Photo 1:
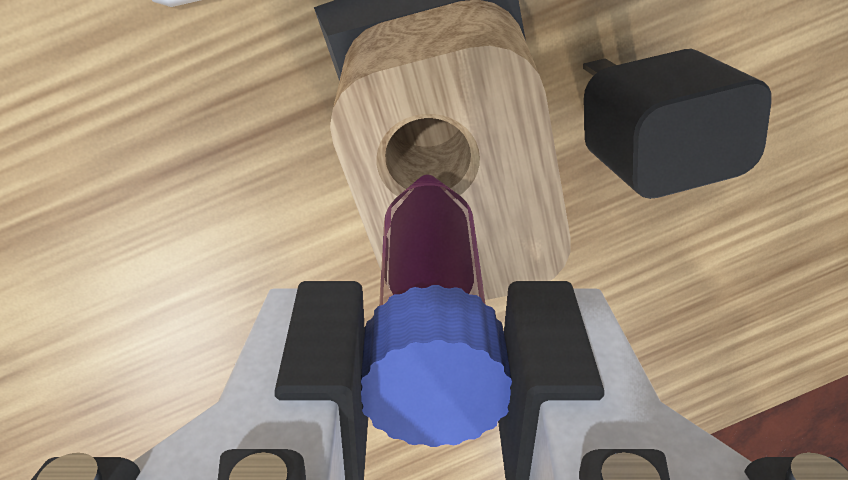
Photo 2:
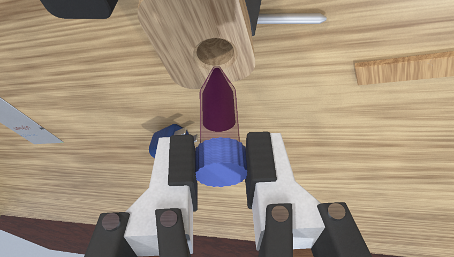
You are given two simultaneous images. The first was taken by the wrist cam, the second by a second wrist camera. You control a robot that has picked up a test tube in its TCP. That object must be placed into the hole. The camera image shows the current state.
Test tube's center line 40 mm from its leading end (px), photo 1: x=434, y=351
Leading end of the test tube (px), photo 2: x=216, y=68
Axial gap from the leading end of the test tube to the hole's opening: 7.8 mm
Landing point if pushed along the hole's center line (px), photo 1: x=426, y=161

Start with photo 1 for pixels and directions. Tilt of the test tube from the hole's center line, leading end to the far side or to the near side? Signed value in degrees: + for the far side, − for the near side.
0

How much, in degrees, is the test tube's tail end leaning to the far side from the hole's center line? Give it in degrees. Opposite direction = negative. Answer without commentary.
0
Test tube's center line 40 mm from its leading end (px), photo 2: x=220, y=156
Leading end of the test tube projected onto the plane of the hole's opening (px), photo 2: x=216, y=54

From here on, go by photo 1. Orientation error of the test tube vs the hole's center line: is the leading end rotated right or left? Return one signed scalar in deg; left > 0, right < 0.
0
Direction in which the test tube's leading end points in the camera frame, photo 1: [-0.01, -0.56, 0.83]
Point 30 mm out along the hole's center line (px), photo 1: x=431, y=262
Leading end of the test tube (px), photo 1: x=427, y=183
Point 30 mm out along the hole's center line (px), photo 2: x=218, y=113
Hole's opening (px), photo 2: x=215, y=55
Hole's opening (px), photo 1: x=428, y=161

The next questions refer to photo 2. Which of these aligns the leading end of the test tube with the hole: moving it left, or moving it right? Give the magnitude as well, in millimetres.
Left, 0.3 mm
